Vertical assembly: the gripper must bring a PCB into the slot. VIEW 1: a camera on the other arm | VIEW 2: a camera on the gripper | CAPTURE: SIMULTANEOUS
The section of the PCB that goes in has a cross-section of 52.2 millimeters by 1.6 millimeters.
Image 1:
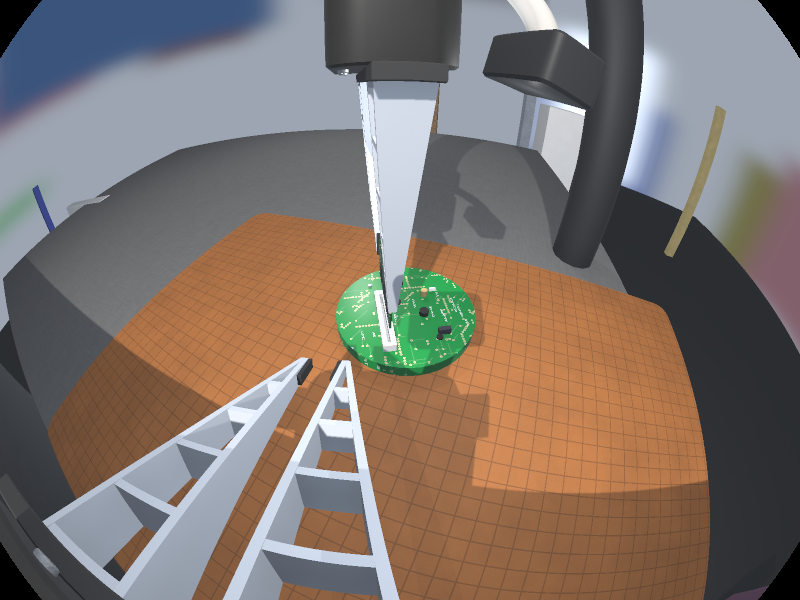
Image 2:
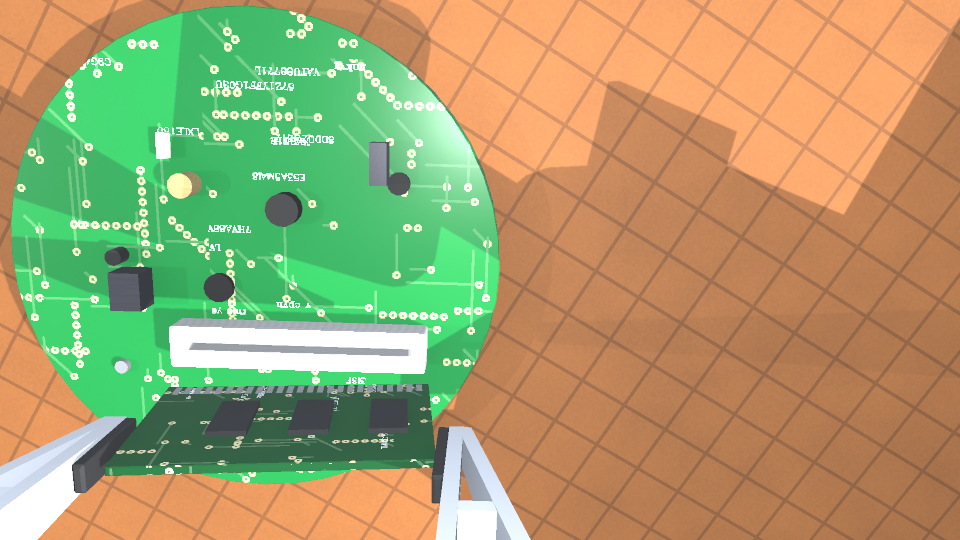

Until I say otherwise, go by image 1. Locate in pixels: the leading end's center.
(385, 298)
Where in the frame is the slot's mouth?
(384, 315)
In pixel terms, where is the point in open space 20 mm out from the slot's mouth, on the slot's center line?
(384, 296)
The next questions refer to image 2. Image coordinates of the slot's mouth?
(297, 350)
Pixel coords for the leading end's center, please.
(301, 388)
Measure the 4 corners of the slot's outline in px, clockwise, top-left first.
(188, 343), (406, 349), (406, 357), (188, 350)
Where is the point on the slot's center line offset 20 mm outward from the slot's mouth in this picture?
(273, 381)
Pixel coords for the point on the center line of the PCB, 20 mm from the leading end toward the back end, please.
(287, 431)
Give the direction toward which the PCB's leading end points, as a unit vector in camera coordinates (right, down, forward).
[-0.11, -0.22, 0.97]
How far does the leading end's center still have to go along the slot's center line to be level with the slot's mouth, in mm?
24 mm
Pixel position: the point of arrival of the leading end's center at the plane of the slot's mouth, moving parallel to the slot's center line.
(326, 351)
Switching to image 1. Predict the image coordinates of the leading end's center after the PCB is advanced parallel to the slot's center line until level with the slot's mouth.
(385, 321)
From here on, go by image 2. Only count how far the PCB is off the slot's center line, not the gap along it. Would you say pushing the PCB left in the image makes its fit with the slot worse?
No
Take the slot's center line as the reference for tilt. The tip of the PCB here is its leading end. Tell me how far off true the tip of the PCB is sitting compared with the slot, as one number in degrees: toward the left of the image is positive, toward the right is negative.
6°
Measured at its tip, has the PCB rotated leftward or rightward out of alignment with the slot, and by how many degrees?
Leftward, 6°
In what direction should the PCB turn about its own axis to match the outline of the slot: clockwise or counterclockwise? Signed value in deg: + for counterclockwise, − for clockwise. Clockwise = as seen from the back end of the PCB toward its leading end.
0
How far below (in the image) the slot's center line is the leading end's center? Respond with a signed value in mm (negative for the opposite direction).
0
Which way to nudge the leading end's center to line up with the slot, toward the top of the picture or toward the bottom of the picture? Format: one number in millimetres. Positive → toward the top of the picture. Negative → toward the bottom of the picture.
0
